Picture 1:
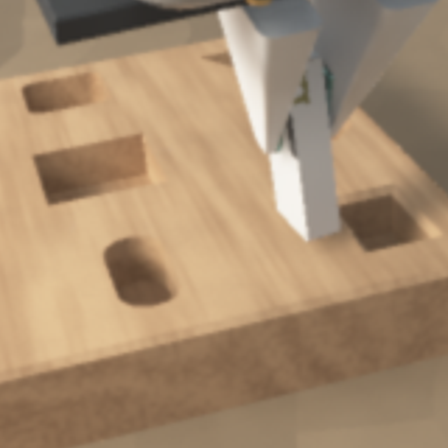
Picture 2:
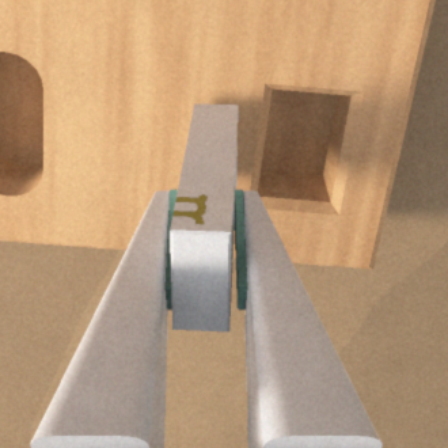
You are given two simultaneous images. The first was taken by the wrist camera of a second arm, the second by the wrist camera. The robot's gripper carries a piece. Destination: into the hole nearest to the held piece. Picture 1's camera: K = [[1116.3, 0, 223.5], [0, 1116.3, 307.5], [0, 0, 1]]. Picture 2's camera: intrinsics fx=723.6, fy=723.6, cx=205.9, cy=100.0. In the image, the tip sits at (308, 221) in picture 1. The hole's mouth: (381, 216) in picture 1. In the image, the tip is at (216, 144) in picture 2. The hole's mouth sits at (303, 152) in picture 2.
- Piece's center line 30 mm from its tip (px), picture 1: (293, 102)
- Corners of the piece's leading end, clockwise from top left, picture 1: (278, 211), (309, 201), (340, 231), (307, 242)
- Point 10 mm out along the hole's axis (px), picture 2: (310, 177)
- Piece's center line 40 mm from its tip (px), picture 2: (201, 272)
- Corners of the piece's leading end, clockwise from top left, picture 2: (194, 103), (238, 104), (236, 183), (194, 181)
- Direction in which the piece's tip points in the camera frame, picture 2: [0.06, -0.40, 0.91]
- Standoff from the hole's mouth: 2.1 mm
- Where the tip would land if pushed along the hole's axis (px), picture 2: (215, 138)
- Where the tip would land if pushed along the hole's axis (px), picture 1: (309, 229)
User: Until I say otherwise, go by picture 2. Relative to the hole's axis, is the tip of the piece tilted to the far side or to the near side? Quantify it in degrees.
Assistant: Far side, 1 degree
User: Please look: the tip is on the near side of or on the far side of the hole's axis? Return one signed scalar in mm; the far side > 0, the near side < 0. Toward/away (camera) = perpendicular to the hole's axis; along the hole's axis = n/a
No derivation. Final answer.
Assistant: -5.6
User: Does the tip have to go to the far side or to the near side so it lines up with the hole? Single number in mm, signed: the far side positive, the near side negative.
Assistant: 5.6
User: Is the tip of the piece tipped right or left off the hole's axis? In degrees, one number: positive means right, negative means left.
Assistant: 3
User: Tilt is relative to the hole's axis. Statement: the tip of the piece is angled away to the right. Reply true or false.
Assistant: true
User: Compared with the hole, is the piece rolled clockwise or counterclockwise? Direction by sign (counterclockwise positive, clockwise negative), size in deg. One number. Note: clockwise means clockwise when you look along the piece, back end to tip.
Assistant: 5
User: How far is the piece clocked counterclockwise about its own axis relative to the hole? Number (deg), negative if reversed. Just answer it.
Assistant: 5
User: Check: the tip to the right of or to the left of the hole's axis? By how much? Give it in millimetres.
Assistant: Left, 16.6 mm
